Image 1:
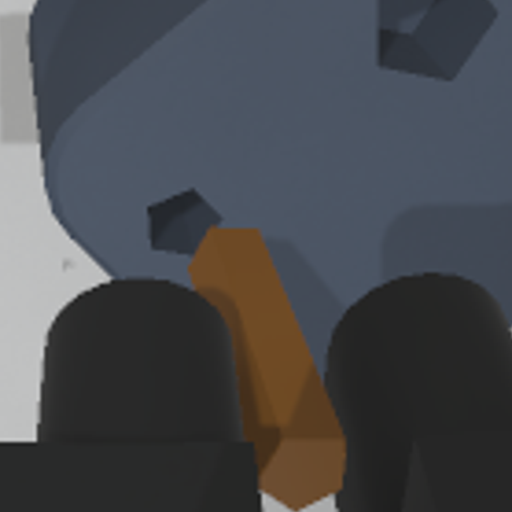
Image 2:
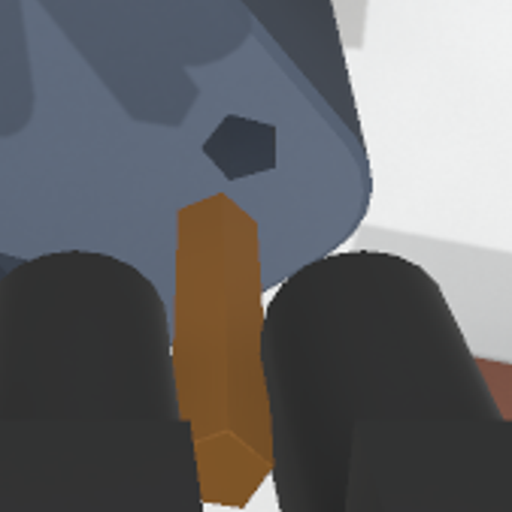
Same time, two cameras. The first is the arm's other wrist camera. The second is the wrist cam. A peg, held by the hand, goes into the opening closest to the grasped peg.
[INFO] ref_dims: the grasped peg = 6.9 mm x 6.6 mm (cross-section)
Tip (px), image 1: (228, 257)
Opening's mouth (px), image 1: (182, 224)
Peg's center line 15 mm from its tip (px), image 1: (263, 355)
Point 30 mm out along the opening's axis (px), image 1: (242, 417)
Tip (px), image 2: (215, 225)
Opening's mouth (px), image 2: (241, 147)
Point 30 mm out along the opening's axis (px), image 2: (253, 354)
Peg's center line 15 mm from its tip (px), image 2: (216, 334)
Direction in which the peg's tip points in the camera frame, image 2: [0.11, -0.40, 0.91]
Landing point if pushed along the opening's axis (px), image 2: (214, 165)
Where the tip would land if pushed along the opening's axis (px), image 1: (209, 202)

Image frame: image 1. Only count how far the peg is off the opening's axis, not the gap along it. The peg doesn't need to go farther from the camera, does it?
Yes, it does.

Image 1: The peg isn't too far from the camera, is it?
No, it isn't.
